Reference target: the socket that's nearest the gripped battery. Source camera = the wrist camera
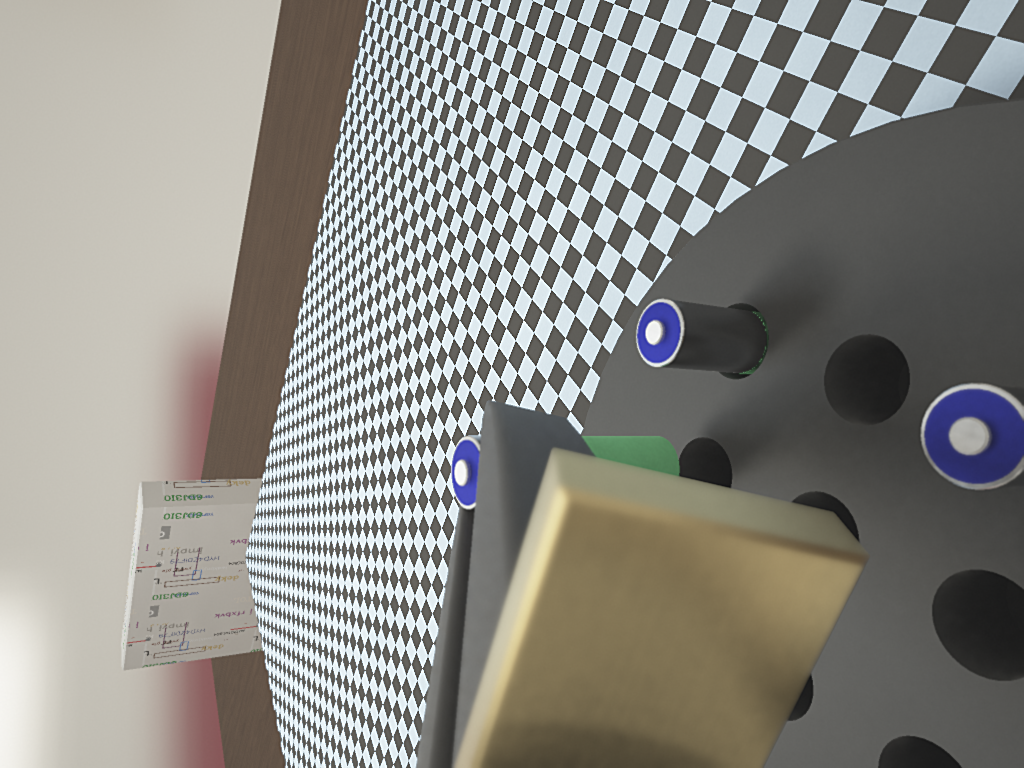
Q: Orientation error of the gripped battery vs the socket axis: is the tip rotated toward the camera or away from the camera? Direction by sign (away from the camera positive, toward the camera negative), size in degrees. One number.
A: 0
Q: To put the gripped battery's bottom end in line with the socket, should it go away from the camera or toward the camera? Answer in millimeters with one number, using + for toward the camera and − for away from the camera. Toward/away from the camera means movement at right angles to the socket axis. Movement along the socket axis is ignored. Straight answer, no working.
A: 2.8
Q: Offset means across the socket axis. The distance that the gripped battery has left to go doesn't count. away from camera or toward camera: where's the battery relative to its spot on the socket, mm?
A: away from camera, 2.8 mm
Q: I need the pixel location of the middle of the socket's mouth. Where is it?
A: [703, 473]
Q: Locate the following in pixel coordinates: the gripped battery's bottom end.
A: [658, 466]
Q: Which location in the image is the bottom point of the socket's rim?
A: [705, 510]
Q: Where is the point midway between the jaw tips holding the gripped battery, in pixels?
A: [507, 456]
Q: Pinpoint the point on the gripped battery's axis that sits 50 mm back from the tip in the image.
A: [466, 472]
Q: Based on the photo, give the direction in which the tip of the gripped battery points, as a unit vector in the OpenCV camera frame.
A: [0.85, 0.04, 0.52]
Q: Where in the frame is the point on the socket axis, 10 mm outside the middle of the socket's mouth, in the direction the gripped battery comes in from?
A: [672, 474]
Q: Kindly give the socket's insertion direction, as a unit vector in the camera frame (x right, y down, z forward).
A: [0.85, 0.04, 0.52]
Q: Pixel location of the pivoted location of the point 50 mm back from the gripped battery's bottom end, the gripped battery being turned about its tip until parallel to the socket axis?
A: [466, 471]
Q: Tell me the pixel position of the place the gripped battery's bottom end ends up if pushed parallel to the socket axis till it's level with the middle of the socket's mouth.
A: [694, 466]
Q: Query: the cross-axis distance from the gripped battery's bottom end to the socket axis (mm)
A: 3.4 mm
